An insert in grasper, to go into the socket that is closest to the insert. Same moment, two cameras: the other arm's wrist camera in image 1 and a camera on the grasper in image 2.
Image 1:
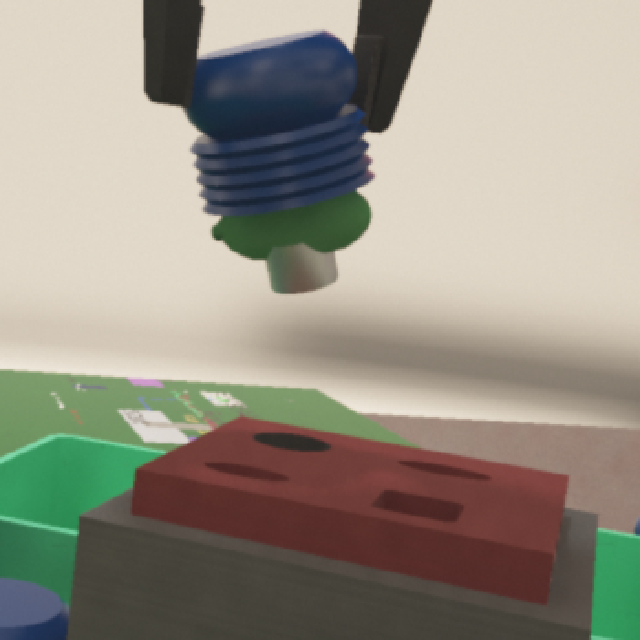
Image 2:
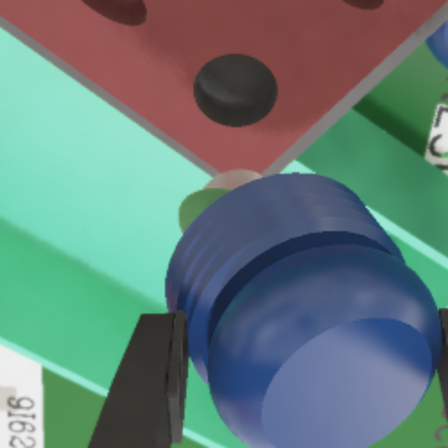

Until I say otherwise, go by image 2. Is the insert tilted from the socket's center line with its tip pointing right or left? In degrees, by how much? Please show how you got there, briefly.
Tip at (232, 203)
30 mm back along its center line: (302, 316)
If it were straight, that would be at (227, 331)
The difference has a component of 74.1 px right
At about 7.15 px/mm, that's 74.1 / 7.15 = 10.4 mm
Its tail end leans asin(10.4 / 30) = 20° that way, so its tip points left
Answer: Left, 20 deg

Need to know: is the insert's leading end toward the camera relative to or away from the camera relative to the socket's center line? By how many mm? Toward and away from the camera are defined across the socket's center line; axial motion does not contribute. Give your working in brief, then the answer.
Image 2: tip at (232, 203), socket at (235, 91)
Image 1: tip at (305, 283), socket at (291, 441)
Let g be the gap along the axis, d the offset away from image 2's camera, and s the offset to the right in image 2
s ≈ 0.1 mm
In image 2 it looks 17.9 mm out along the axis: 0.51 g + 0.86 d = 17.9
In image 1 it looks 30.5 mm out along the axis: 0.98 g + 0.19 d - 0.09 s = 30.5
Solving: g = 30.6 mm, d = 2.7 mm
Answer: Away, 2.7 mm

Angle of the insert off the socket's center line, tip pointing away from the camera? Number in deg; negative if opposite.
3
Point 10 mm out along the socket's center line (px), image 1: (298, 391)
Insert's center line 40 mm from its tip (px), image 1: (266, 77)
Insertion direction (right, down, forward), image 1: [-0.11, 0.99, 0.12]
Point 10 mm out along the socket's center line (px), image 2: (234, 120)
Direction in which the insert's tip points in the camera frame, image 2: [-0.37, -0.56, 0.74]
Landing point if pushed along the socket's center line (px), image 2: (235, 103)
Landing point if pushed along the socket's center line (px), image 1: (286, 438)

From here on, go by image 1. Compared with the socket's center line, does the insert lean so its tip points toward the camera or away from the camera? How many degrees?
Away, 12 deg

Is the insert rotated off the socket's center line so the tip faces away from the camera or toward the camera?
Away

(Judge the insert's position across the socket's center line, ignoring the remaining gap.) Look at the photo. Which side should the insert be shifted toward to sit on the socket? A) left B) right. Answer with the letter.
B

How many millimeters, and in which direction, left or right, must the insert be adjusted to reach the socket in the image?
1.2 mm, right
